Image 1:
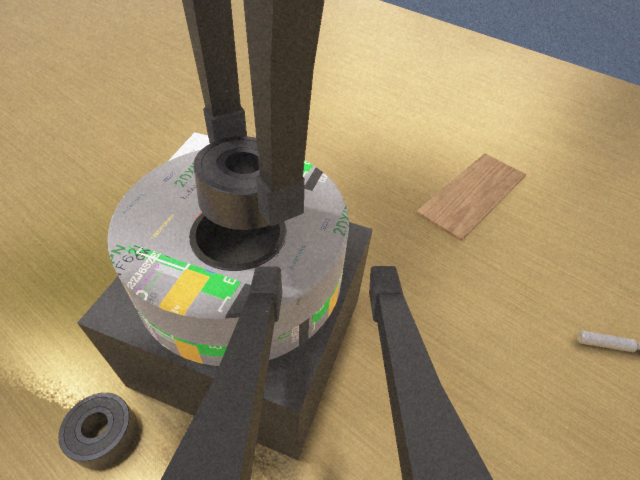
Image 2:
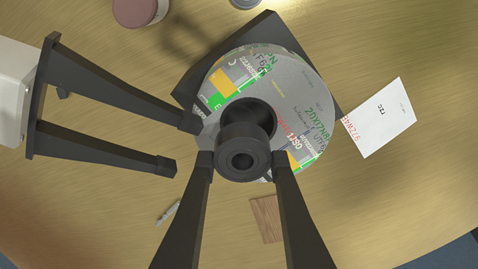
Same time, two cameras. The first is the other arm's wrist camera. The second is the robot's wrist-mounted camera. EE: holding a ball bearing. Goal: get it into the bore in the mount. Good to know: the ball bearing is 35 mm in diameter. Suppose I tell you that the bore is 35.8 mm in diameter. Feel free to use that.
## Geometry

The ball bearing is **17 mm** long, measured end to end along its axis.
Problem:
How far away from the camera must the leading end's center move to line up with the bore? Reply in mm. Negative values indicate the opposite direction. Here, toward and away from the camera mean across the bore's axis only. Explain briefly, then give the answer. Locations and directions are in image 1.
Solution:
Image 1: leading end at (244, 198), bore at (238, 231)
Image 2: leading end at (242, 145), bore at (248, 124)
Let g be the gap along the axis, d the offset away from image 1's camera, and s the offset to the right in image 1
s ≈ 4.4 mm
In image 1 it looks 12.3 mm out along the axis: 0.68 g + 0.73 d - 0.01 s = 12.3
In image 2 it looks -4.9 mm across the axis (right is positive): 0.92 d - 0.39 s = -4.9
Solving: g = 21.9 mm, d = -3.5 mm
Final answer: 3.5
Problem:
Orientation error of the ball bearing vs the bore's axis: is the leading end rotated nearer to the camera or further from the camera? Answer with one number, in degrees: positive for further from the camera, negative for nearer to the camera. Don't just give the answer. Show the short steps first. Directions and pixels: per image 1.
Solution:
If it were straight, the ball bearing would be seen about 47° from end-on
It's seen about 50° from end-on
Its back end leans 50 - 47 = 3° further from the camera, so its leading end points nearer to the camera
Final answer: -3
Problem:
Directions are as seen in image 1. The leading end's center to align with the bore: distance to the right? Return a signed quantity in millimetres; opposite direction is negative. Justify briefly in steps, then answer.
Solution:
Leading end at (244, 198), bore at (238, 231)
Gap along the axis ≈ 22.0 mm
Pushed straight in, it lands at (249, 235)
Its miss has a component of 10.4 px to the right
Scale that way ≈ 2.37 px/mm
Offset = 10.4 / 2.37 = 4.4 mm
Final answer: -4.4
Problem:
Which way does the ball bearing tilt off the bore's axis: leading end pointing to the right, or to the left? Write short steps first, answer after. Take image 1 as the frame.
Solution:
Leading end at (244, 198)
10 mm back along its center line: (244, 177)
If it were straight, that would be at (242, 178)
The difference has a component of 2.0 px to the right
At about 2.74 px/mm, that's 2.0 / 2.74 = 0.7 mm
Its back end leans asin(0.7 / 10) = 4° that way, so its leading end points to the left
Final answer: left
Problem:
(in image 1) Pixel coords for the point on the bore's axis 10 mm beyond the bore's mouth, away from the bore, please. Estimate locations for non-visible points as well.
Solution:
(235, 214)
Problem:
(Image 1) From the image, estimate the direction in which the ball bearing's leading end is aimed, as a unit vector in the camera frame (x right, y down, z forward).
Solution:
[-0.11, 0.69, 0.71]
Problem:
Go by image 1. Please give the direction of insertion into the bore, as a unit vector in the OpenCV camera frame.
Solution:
[-0.05, 0.66, 0.75]
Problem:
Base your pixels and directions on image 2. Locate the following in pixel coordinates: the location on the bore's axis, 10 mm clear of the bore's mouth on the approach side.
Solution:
(249, 131)
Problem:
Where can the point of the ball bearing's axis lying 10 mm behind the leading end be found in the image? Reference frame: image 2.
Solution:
(242, 154)
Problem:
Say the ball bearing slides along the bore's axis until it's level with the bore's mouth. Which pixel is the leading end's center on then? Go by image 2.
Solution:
(242, 128)
